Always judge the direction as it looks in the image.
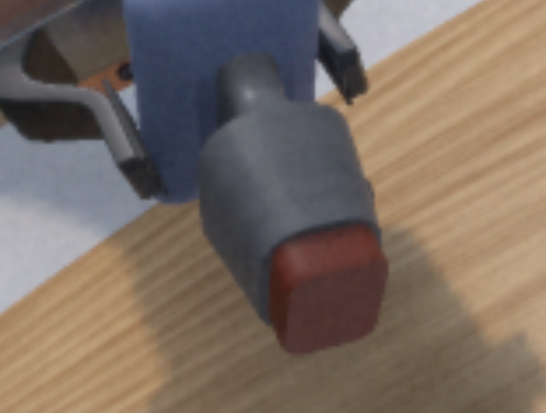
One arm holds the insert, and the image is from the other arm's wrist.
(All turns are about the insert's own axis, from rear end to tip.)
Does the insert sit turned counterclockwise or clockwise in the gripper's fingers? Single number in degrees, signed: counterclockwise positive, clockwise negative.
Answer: -18

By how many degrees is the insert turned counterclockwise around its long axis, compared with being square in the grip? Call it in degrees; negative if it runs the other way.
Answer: -18
